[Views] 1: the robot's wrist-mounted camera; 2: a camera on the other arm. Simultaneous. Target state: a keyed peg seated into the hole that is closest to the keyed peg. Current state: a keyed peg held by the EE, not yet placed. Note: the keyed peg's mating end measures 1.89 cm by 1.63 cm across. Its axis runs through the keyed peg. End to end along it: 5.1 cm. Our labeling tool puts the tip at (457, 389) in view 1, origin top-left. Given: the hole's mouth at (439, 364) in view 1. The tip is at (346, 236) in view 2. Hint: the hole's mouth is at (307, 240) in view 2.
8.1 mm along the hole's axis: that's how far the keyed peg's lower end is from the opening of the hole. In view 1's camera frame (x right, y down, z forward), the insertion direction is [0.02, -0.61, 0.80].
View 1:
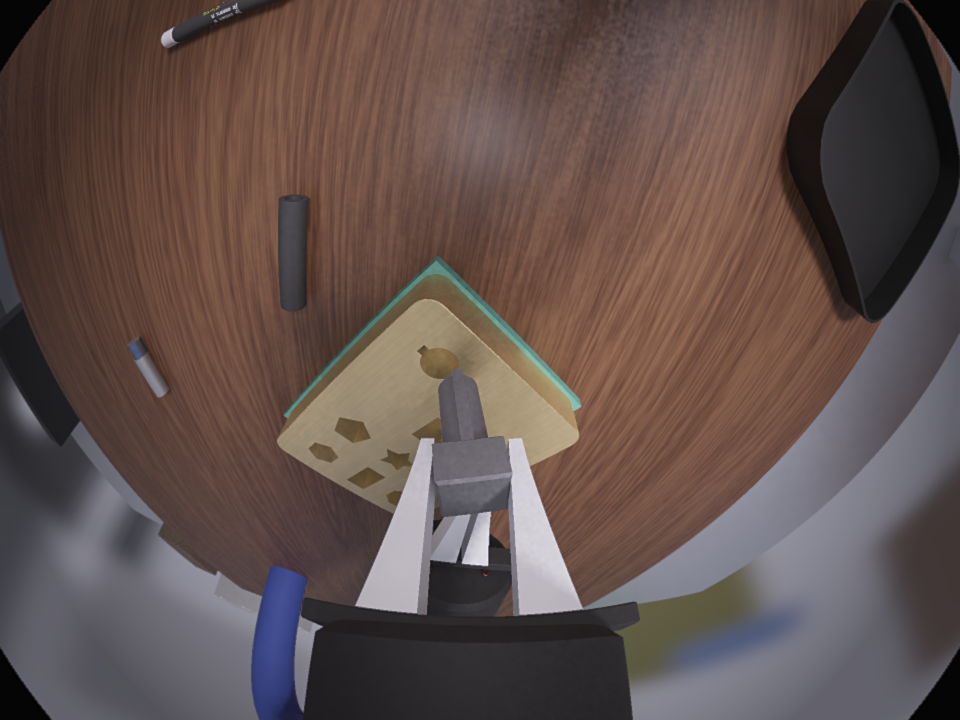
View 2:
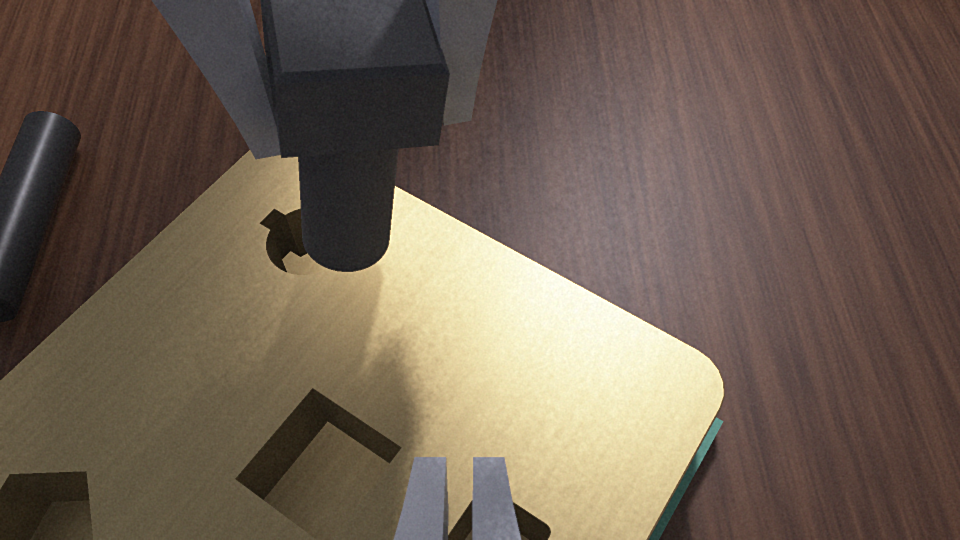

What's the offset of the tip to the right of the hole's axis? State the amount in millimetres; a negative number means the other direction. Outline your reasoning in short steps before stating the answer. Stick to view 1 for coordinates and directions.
Tip at (457, 389), hole at (439, 364)
Gap along the axis ≈ 8.1 mm
Pushed straight in, it lands at (459, 377)
Its miss has a component of 21.4 px to the right
Scale that way ≈ 2.36 px/mm
Offset = 21.4 / 2.36 = 9.1 mm
Final answer: 9.1
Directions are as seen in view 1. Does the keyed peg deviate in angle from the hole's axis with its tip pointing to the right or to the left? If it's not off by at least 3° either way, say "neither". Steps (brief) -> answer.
Tip at (457, 389)
50 mm back along its center line: (474, 496)
If it were straight, that would be at (447, 496)
The difference has a component of 26.4 px to the right
At about 3.2 px/mm, that's 26.4 / 3.2 = 8.2 mm
Its rear end leans asin(8.2 / 50) = 9° that way, so its tip points to the left
Final answer: left
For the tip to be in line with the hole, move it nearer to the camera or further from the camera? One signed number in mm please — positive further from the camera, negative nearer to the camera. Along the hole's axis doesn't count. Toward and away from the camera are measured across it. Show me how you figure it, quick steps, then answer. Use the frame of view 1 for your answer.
View 1: tip at (457, 389), hole at (439, 364)
View 2: tip at (346, 236), hole at (307, 240)
Let g be the gap along the axis, d the offset away from view 1's camera, and s the offset to the right in view 1
s ≈ 9.0 mm
In view 1 it looks 9.1 mm out along the axis: 0.62 g + 0.78 d - 0.04 s = 9.1
In view 2 it looks -1.5 mm out along the axis: 0.6 g - 0.76 d - 0.23 s = -1.5
Solving: g = 8.1 mm, d = 5.7 mm
Final answer: -5.7
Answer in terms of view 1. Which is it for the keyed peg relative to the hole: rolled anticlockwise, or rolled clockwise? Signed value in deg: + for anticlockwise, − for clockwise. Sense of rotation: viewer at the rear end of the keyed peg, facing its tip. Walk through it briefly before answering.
Across its tip, its midline runs from (438, 391) to (477, 387)
Matched to the hole, that would run from (444, 400) to (472, 378)
So it's rolled about 42° clockwise
Final answer: -42
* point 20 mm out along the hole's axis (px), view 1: (433, 396)
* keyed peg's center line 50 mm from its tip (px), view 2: (351, 20)
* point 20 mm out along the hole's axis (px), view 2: (285, 176)
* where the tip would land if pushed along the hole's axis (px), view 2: (352, 259)
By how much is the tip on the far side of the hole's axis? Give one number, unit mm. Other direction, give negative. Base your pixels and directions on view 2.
-7.7
